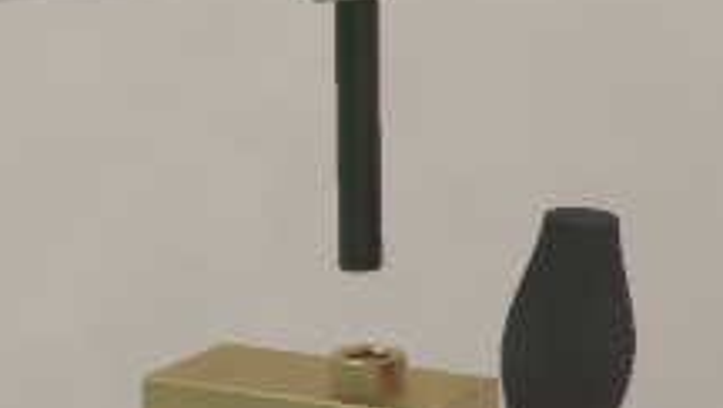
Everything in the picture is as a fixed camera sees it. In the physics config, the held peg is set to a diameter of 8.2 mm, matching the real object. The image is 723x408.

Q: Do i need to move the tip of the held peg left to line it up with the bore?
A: No

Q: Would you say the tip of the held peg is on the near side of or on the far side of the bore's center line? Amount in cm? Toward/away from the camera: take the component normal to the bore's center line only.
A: Can't tell exactly from this view: probably between 0.40 cm to the near side and 0.70 cm to the far side. I'd look again from closer, or from another side.
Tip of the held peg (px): [360, 269]
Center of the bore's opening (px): [368, 353]
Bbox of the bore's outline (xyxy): [344, 347, 391, 359]
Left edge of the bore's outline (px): [344, 353]
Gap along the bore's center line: 1.72 cm
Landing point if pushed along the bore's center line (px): [360, 356]
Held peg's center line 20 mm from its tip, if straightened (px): [361, 166]
